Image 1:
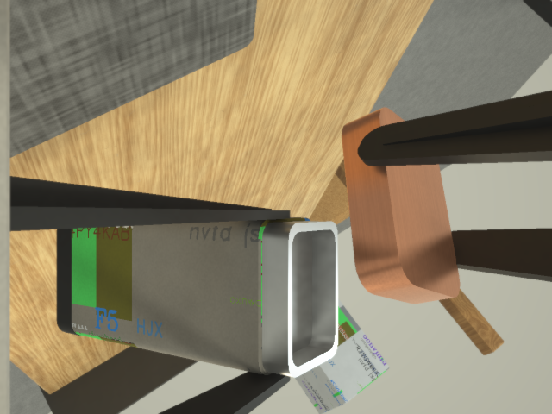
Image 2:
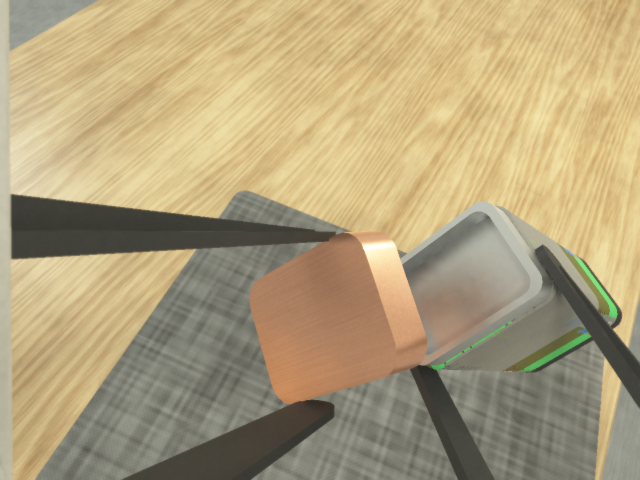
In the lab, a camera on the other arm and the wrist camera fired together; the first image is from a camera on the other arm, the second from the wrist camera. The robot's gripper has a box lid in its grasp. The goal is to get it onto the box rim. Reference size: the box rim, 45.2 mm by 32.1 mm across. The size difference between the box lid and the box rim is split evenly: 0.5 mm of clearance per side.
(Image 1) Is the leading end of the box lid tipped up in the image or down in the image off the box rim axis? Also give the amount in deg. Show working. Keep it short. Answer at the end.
Leading end at (382, 214)
10 mm back along its center line: (413, 204)
If it were straight, that would be at (416, 214)
The difference has a component of 9.1 px up in the image
At about 3.53 px/mm, that's 9.1 / 3.53 = 2.6 mm
Its tail end leans asin(2.6 / 10) = 15° that way, so its leading end points down in the image
Final answer: Down, 15°
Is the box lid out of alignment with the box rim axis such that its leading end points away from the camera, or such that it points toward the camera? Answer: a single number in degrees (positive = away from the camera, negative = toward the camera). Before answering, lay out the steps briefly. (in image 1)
Leading end at (382, 214)
10 mm back along its center line: (413, 204)
If it were straight, that would be at (416, 214)
The difference has a component of 1.4 px toward the camera
At about 1.15 px/mm, that's 1.4 / 1.15 = 1.2 mm
Its tail end leans asin(1.2 / 10) = 7° that way, so its leading end points away from the camera
Final answer: 7
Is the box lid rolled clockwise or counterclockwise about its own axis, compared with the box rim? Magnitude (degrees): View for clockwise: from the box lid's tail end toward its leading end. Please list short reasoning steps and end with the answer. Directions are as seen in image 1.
Across its leading end, its midline runs from (372, 138) to (393, 299)
Matched to the box rim, that would run from (361, 133) to (404, 299)
So it's rolled about 16° clockwise
Final answer: Clockwise, 16°
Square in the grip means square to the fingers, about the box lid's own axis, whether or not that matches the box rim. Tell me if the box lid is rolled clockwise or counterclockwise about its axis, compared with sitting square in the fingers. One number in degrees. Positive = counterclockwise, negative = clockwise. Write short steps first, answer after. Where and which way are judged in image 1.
Across its leading end, its midline runs from (372, 138) to (393, 299)
Square in the fingers, that would run from (388, 154) to (374, 287)
So it's rolled about 23° counterclockwise
Final answer: 23
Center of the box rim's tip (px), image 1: (315, 294)
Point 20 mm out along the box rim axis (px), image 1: (376, 300)
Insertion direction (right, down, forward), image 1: [-0.84, 0.00, 0.55]
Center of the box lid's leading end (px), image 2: (345, 316)
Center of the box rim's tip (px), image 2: (451, 283)
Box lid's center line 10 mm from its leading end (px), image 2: (320, 322)
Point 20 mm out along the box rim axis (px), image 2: (419, 274)
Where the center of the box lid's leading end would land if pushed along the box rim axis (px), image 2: (382, 322)
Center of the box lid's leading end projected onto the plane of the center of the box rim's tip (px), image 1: (318, 213)
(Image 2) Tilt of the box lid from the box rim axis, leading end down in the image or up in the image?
Up
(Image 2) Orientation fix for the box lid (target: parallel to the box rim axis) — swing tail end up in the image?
Yes
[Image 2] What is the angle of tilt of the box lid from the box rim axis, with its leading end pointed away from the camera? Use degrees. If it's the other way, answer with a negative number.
-8
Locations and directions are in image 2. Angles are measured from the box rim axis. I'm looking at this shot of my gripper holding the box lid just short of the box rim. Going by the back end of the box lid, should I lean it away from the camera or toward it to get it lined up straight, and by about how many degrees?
Toward the camera, 8°
